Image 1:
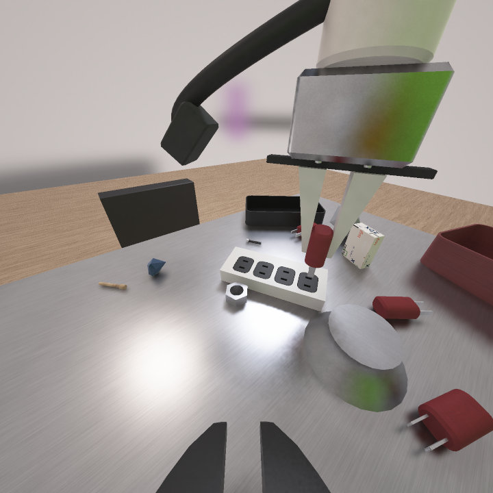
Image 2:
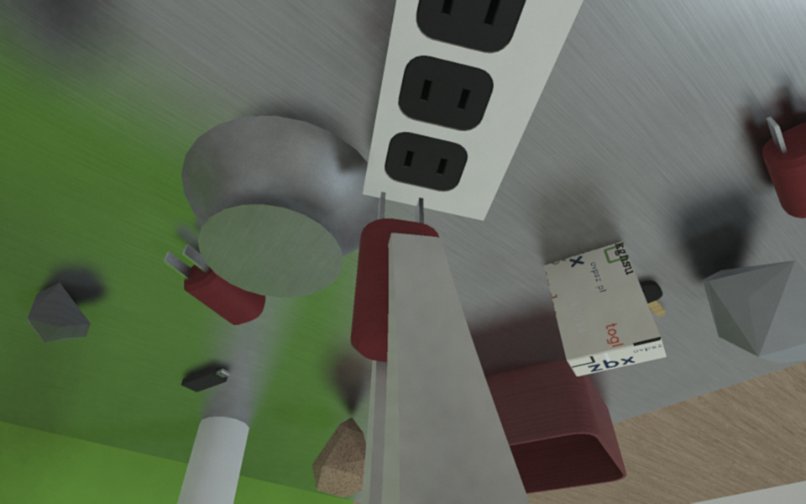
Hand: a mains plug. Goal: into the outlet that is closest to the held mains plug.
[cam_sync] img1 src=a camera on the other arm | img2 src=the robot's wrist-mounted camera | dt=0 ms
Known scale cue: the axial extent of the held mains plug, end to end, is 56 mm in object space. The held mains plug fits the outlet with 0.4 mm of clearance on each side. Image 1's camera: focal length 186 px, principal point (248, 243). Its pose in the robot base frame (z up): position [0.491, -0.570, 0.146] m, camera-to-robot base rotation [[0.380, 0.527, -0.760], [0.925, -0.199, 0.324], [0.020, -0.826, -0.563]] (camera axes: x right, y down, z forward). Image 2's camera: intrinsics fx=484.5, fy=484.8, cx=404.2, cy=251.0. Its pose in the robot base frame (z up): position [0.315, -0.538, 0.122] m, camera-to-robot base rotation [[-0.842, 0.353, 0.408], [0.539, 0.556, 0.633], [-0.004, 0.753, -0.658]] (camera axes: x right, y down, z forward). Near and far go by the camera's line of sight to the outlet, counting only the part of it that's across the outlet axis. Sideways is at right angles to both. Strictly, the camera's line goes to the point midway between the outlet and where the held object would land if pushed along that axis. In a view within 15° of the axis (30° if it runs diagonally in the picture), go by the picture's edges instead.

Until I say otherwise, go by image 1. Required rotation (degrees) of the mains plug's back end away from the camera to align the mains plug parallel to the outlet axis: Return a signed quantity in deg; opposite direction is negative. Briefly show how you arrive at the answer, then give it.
If it were straight, the mains plug would be seen about 44° from end-on
It's seen about 49° from end-on
Its back end leans 49 - 44 = 5° away from the camera, so its tip points toward the camera
=> -5
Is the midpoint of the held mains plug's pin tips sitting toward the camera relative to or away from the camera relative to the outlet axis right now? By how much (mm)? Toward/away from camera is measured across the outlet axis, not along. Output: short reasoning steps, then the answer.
Image 1: tip at (310, 272), outlet at (307, 281)
Image 2: tip at (400, 201), outlet at (425, 163)
Let g be the gap along the axis, d the offset away from image 1's camera, and s the offset to the right in image 1
s ≈ 0.3 mm
In image 1 it looks 10.4 mm out along the axis: 0.66 g + 0.75 d = 10.4
In image 2 it looks -6.6 mm across the axis (right is positive): 0.98 d - 0.2 s = -6.6
Solving: g = 23.3 mm, d = -6.7 mm
=> toward, 6.7 mm
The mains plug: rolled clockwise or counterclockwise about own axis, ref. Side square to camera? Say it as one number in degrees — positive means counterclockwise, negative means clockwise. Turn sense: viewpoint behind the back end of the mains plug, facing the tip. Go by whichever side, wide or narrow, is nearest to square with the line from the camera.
4
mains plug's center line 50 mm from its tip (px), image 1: (321, 235)
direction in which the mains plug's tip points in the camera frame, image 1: [-0.02, 0.82, 0.57]
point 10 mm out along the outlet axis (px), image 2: (423, 180)
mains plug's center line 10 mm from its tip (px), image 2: (400, 222)
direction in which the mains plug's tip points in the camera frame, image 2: [0.01, -0.75, 0.66]
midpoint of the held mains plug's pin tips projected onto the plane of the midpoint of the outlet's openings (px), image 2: (407, 158)
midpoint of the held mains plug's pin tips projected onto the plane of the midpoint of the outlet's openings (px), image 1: (306, 285)
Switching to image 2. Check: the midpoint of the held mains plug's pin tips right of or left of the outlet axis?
left
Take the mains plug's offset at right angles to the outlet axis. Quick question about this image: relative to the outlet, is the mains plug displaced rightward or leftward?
It's displaced leftward.
